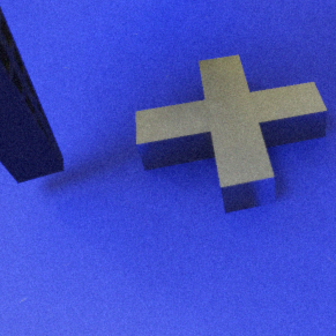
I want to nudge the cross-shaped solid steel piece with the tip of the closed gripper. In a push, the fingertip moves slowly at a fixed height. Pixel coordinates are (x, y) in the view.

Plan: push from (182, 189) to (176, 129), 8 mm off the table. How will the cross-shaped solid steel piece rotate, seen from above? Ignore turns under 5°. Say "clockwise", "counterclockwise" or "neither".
clockwise
